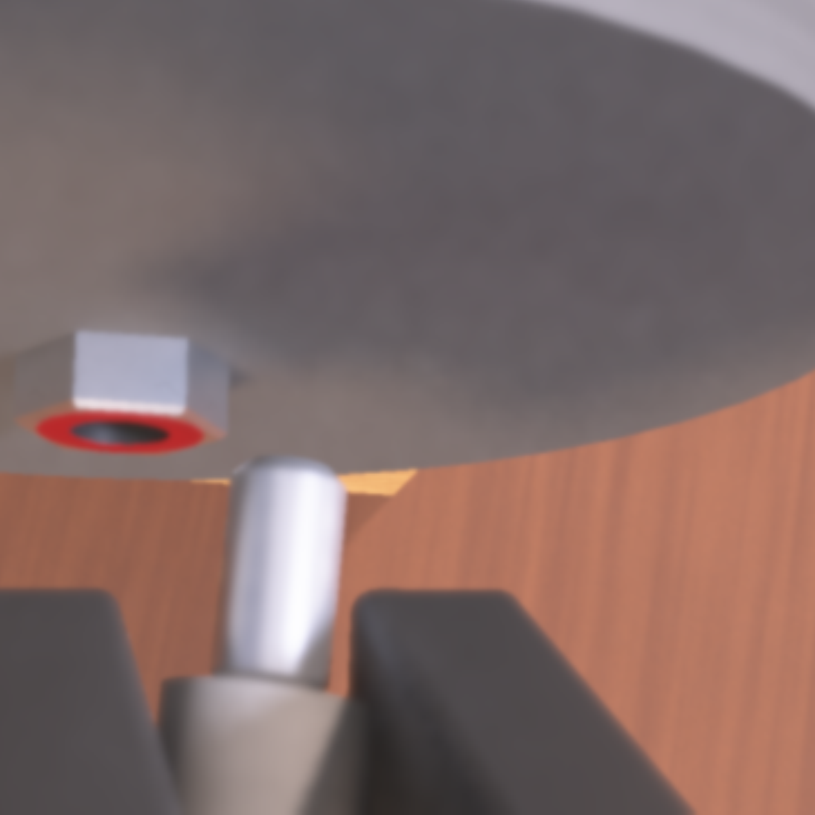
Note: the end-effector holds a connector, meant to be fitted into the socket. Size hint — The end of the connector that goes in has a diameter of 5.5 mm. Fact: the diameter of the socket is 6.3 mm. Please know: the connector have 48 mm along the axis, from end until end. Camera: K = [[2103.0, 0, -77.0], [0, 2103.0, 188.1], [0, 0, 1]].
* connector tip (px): x=290, y=466
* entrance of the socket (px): x=119, y=432
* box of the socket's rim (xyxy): [69, 419, 170, 444]
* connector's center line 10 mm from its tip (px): x=269, y=675
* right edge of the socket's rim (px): x=170, y=434
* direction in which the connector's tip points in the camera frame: [0.15, -0.93, 0.33]
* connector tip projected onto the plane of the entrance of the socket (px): x=291, y=299
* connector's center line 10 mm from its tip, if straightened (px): x=288, y=677
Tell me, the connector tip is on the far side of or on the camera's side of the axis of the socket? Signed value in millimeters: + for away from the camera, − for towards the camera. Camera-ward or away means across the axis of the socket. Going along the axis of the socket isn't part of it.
-28
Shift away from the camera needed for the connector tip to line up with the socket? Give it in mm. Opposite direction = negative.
+28
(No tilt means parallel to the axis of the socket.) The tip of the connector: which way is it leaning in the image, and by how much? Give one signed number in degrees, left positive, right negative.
-5°
